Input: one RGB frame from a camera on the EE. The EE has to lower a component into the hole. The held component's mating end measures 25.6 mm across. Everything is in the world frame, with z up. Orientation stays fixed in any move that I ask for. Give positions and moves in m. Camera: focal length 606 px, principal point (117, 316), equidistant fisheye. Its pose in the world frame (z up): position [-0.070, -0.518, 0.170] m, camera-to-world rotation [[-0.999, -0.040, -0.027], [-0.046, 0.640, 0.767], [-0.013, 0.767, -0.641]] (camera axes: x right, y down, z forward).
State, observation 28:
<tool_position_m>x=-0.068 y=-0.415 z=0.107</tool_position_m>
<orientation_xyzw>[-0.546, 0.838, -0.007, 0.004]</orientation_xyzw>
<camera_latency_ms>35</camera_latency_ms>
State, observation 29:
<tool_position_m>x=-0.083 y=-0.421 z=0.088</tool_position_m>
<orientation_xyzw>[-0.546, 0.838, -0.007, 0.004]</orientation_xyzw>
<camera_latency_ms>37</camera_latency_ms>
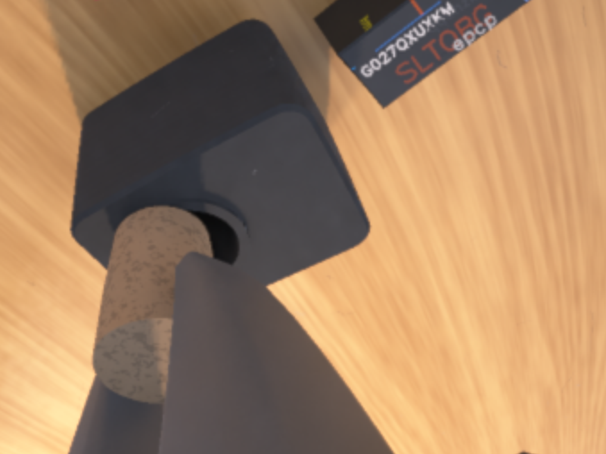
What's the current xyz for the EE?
x=-0.083 y=-0.421 z=0.088
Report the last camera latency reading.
37 ms
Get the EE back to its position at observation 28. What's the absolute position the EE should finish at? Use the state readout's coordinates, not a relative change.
x=-0.068 y=-0.415 z=0.107
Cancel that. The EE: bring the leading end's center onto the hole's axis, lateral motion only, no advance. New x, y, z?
x=-0.090 y=-0.418 z=0.088
